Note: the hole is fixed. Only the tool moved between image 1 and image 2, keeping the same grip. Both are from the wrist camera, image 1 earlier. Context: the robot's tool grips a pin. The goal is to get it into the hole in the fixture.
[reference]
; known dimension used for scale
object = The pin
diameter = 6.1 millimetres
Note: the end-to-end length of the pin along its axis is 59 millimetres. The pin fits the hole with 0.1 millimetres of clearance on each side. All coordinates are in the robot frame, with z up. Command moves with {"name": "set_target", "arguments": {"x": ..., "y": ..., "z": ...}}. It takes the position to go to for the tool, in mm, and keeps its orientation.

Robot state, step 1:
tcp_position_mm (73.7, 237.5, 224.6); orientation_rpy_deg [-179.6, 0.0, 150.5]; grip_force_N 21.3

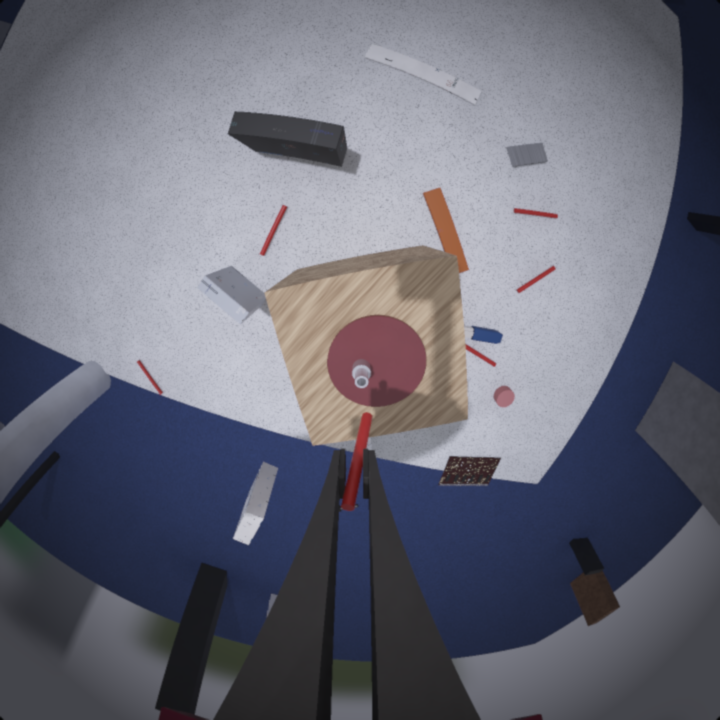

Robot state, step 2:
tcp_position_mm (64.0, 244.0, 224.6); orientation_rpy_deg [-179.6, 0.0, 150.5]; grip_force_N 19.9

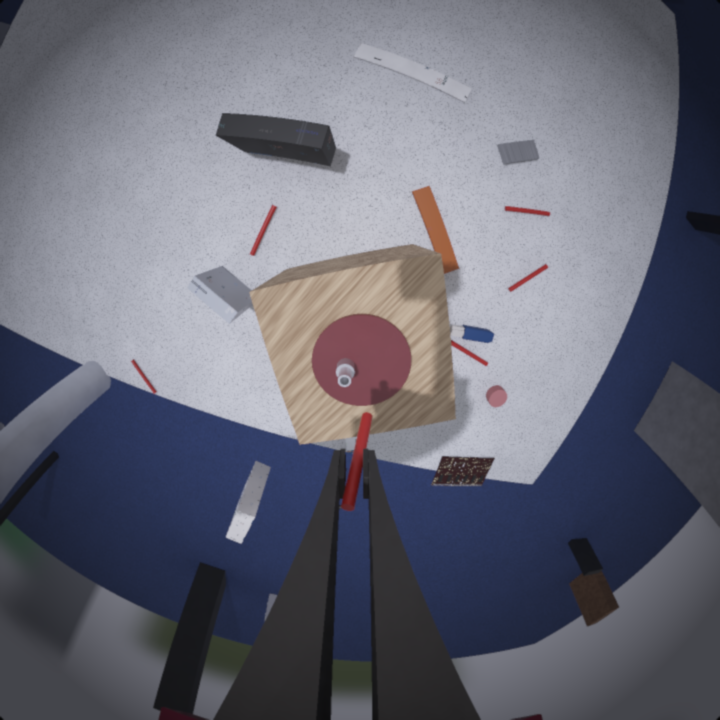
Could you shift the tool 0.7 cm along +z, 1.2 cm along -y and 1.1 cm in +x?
{"name": "set_target", "arguments": {"x": 75.0, "y": 232.0, "z": 231.6}}
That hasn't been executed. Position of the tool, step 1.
(73.7, 237.5, 224.6)
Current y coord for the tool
244.0
